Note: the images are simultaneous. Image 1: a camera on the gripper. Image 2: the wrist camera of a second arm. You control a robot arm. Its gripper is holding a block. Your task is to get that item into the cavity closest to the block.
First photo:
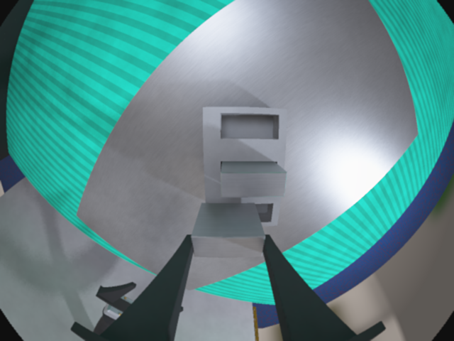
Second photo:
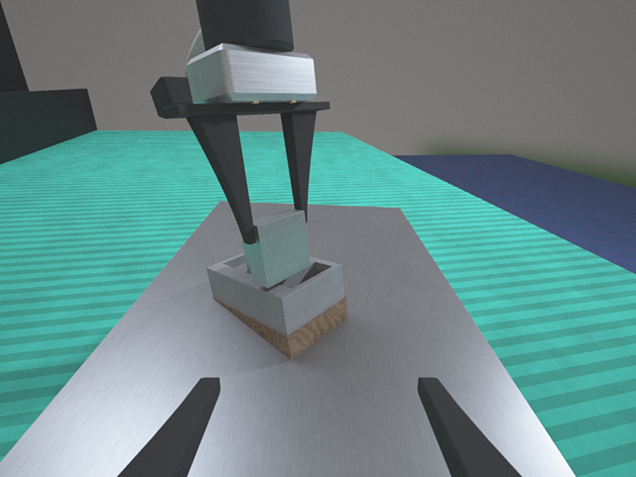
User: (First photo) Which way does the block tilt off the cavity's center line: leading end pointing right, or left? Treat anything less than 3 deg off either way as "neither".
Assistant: neither
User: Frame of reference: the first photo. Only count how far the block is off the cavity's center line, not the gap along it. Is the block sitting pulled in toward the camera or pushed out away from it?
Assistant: Pulled in toward the camera, 8.2 mm.
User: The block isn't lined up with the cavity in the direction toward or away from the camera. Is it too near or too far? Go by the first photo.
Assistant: Too near
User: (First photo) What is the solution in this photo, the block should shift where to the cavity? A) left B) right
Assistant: B
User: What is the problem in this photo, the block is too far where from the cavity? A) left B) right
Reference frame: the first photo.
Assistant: A
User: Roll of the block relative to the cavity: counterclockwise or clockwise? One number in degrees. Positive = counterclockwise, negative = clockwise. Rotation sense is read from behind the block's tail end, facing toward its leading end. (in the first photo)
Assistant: 0.0
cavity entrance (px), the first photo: (247, 213)
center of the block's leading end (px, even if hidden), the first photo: (228, 212)
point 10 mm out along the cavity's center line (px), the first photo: (248, 219)
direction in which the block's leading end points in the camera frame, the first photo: [0.00, -0.25, 0.97]
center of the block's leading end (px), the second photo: (283, 274)
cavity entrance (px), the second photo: (304, 274)
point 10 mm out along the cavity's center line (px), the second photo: (303, 263)
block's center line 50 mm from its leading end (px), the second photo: (274, 219)
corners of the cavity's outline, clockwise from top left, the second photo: (274, 282), (315, 261), (332, 266), (291, 288)
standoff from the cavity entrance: 6.1 mm
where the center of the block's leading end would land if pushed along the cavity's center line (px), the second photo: (284, 280)
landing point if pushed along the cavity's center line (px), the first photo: (228, 209)
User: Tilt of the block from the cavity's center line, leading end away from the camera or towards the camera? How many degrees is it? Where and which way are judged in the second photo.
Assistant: 0.0 deg
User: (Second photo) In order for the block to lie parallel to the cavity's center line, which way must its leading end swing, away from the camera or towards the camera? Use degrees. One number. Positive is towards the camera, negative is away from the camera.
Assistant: 0.0
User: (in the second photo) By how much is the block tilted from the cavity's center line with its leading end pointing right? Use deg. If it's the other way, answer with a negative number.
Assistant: 0.0
